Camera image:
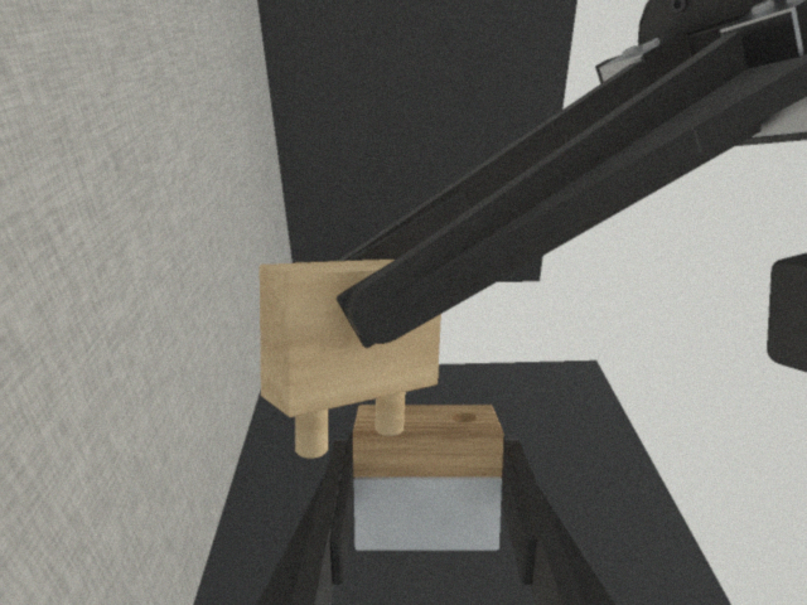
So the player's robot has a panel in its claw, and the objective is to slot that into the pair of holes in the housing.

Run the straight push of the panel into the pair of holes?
No. Swing the panel's back end 2 degrees to the left, pivoting on its leading end. Turn it 37 degrees clockwise, as seen from its back end. Move the panel 18.7 mm to the right and 26.6 mm further from the camera. Then push it straight in.
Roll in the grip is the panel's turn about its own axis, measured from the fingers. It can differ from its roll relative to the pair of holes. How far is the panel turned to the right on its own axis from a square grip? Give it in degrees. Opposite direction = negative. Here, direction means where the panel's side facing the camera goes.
+17
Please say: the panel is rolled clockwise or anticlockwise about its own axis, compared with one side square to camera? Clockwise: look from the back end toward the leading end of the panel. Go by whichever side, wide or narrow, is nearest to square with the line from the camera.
anticlockwise
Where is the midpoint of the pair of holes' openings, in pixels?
(426, 417)
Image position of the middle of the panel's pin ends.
(352, 441)
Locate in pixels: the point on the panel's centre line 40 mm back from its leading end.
(356, 266)
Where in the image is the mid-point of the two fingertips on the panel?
(337, 312)
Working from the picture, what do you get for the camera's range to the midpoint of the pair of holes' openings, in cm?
15.4 cm
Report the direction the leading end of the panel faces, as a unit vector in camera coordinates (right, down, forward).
[-0.04, 0.98, 0.20]
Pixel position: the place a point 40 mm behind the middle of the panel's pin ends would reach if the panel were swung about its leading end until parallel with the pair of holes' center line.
(348, 266)
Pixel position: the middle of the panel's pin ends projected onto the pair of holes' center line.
(427, 398)
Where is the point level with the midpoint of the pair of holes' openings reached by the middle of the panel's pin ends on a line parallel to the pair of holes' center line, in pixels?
(352, 463)
